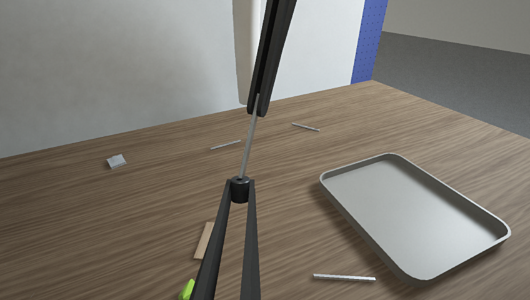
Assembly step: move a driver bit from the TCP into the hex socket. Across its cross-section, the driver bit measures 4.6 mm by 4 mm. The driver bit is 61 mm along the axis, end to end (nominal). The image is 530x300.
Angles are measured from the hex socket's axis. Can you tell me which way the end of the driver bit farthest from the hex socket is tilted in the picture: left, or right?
Right
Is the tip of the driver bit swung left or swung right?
It's swung left.
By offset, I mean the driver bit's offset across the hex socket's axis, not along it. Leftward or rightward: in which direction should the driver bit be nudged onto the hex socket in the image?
Leftward
